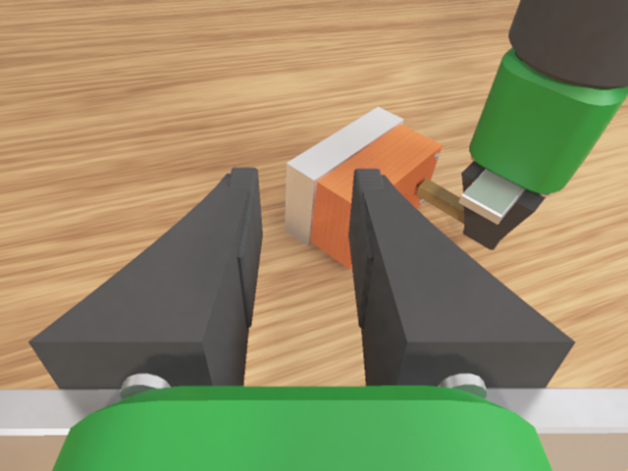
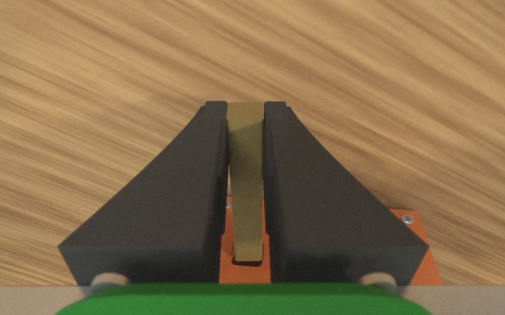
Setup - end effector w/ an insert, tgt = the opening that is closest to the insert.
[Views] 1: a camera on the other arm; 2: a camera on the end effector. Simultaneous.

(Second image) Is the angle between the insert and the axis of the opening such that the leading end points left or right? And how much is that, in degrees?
Right, 1°

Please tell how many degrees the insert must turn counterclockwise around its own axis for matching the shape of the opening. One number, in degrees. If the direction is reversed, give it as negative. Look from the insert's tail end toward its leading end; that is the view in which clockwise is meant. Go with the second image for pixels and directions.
-6

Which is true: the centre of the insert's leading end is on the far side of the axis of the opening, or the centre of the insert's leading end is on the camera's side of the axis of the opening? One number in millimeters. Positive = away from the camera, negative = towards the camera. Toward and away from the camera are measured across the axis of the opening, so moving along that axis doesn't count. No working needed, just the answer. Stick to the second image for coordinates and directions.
-0.3

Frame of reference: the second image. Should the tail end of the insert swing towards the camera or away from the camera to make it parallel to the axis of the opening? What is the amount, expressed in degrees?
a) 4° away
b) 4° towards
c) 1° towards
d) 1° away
b

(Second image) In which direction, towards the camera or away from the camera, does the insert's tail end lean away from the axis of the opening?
Away
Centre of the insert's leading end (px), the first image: (421, 186)
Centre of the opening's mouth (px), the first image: (419, 185)
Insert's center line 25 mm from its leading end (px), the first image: (456, 207)
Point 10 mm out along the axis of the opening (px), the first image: (433, 193)
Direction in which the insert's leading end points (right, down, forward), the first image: [-0.76, -0.54, 0.35]
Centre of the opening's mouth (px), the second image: (247, 252)
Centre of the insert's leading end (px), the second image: (248, 250)
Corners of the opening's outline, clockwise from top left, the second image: (234, 238), (263, 241), (261, 266), (230, 263)
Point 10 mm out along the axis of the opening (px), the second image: (247, 234)
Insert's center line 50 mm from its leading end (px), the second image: (245, 130)
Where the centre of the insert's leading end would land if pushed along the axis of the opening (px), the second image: (248, 252)
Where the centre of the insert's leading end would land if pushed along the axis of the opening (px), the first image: (419, 185)
